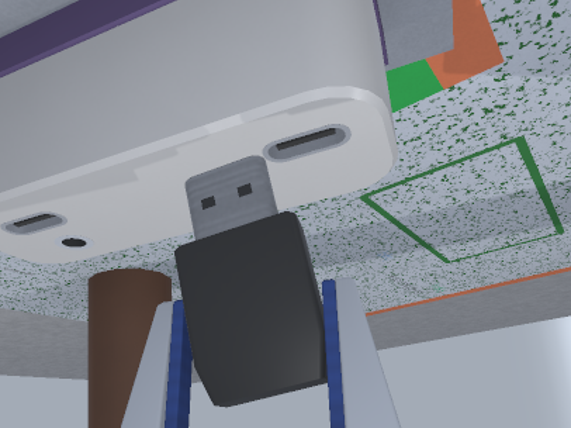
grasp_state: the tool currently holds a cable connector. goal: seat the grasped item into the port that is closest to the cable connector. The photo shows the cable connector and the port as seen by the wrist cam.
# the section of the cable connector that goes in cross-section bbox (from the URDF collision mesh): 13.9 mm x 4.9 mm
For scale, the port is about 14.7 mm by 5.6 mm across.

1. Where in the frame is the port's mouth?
(305, 144)
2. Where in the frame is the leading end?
(224, 173)
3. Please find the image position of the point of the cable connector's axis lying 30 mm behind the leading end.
(262, 348)
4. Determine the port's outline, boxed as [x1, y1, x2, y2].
[268, 127, 345, 159]
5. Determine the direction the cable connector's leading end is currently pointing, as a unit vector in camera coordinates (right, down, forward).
[-0.20, -0.94, 0.26]
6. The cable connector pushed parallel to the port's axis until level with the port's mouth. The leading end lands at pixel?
(221, 121)
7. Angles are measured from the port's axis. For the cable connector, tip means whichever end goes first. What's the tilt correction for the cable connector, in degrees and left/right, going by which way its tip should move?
7° right
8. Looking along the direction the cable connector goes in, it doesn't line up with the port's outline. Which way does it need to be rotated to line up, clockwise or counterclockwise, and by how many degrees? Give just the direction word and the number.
counterclockwise 6
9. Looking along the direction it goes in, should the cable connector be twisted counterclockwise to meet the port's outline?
Yes.
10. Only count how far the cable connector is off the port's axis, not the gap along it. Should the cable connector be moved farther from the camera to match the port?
Yes
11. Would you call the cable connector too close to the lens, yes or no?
Yes
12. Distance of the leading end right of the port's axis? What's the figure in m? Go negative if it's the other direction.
-0.014
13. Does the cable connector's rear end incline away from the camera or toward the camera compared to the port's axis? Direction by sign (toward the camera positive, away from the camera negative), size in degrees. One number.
2
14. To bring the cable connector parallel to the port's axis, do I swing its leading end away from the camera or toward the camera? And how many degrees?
Toward, 2 degrees
